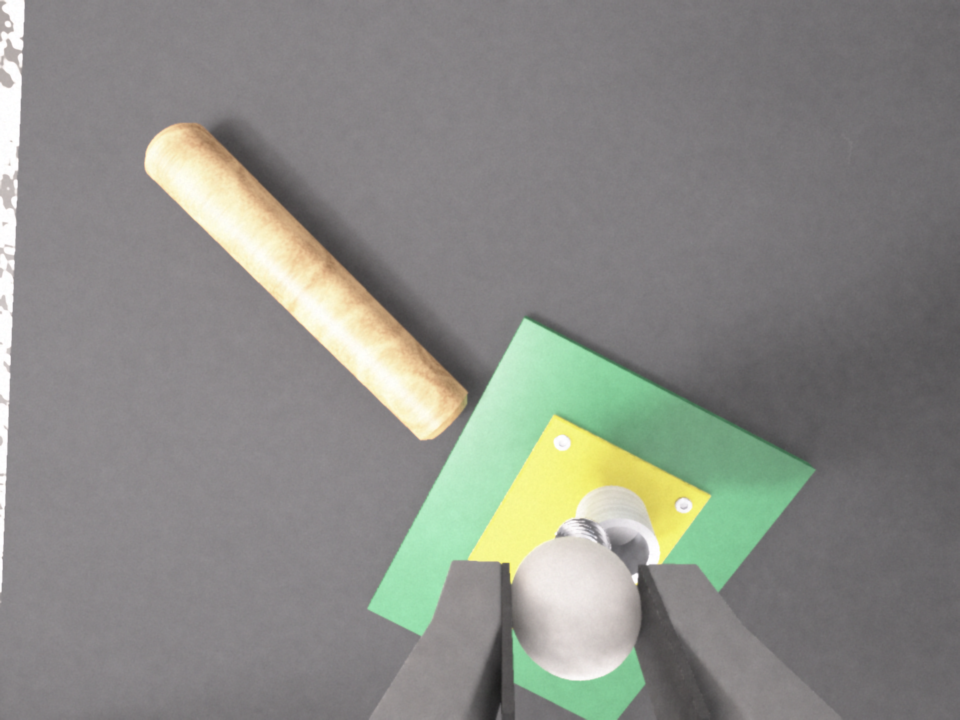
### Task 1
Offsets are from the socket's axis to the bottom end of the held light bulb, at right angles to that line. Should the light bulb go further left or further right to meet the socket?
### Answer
right

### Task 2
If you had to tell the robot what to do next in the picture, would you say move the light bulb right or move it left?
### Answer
I'd say move it right.

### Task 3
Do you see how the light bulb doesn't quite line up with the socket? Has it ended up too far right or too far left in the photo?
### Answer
It's ended up too far left.

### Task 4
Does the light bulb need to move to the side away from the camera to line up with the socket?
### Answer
Yes

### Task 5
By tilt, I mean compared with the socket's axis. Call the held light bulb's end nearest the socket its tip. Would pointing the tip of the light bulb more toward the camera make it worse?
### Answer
No

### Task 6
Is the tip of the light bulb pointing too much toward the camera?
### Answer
No

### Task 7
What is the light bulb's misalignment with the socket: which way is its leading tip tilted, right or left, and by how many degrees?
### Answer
Right, 5 degrees

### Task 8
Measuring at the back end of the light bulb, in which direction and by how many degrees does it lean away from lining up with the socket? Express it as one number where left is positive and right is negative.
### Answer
+5°

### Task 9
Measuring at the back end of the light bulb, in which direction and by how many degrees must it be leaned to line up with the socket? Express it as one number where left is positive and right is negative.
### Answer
-5°
